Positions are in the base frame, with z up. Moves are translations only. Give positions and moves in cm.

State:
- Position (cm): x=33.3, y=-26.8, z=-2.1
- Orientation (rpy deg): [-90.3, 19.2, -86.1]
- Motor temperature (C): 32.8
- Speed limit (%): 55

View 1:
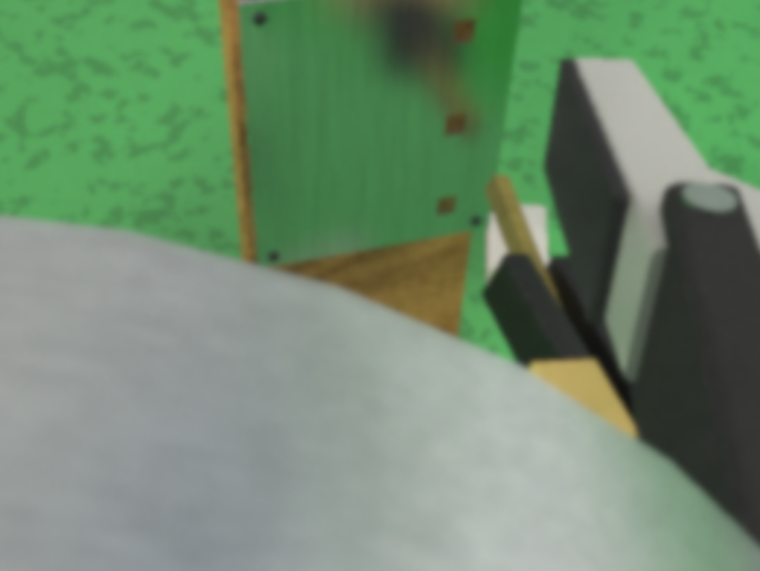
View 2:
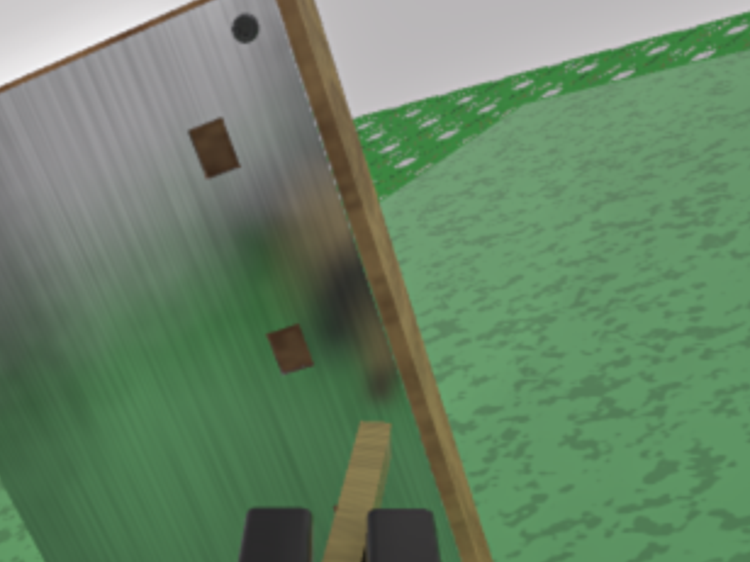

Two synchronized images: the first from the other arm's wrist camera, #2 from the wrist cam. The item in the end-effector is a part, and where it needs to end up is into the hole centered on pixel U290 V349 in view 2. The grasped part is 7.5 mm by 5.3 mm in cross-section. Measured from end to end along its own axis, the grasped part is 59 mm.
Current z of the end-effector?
-2.1
